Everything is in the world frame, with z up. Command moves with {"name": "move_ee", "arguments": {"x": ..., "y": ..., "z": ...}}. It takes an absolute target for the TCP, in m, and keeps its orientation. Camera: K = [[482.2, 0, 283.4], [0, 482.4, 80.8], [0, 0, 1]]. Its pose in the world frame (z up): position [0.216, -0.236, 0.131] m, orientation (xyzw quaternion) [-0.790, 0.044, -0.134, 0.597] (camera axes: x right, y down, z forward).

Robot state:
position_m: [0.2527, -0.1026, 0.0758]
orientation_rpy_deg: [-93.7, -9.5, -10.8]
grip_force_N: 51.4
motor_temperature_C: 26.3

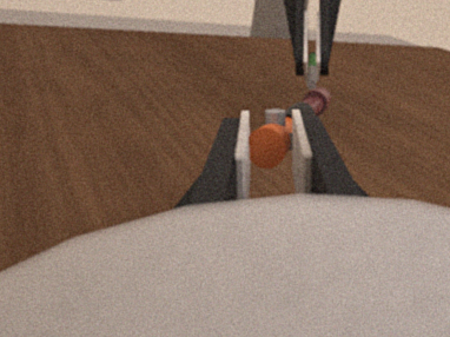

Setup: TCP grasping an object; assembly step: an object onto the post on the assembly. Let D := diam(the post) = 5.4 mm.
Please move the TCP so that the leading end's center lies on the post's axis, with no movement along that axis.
{"name": "move_ee", "arguments": {"x": 0.2486, "y": -0.1012, "z": 0.0771}}

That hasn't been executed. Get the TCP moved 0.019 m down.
{"name": "move_ee", "arguments": {"x": 0.2527, "y": -0.1026, "z": 0.0568}}
